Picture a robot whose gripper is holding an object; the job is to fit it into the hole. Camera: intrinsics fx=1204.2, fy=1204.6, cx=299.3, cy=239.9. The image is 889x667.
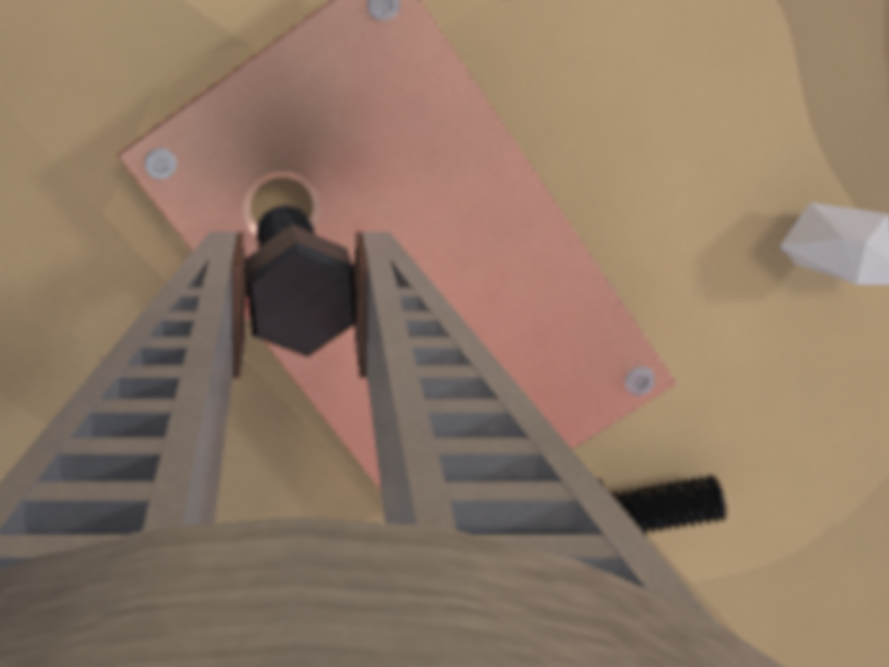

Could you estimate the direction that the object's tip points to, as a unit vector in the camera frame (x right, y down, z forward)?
[-0.10, -0.33, 0.94]
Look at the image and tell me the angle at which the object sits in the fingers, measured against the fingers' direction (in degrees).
6°
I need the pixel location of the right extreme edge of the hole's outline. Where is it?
(313, 205)
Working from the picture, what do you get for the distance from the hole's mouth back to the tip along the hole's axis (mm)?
12 mm
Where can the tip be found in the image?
(284, 231)
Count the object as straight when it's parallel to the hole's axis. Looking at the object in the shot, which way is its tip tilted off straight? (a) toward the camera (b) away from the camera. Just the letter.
a
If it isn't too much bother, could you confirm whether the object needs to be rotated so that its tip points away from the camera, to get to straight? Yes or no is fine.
Yes
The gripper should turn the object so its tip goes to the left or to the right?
So the tip goes to the right.
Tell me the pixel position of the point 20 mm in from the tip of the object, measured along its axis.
(295, 274)
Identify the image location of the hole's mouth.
(282, 209)
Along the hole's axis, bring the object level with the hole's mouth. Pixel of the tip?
(282, 210)
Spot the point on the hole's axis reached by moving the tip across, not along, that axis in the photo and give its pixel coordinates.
(284, 230)
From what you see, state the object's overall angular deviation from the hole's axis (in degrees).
3°
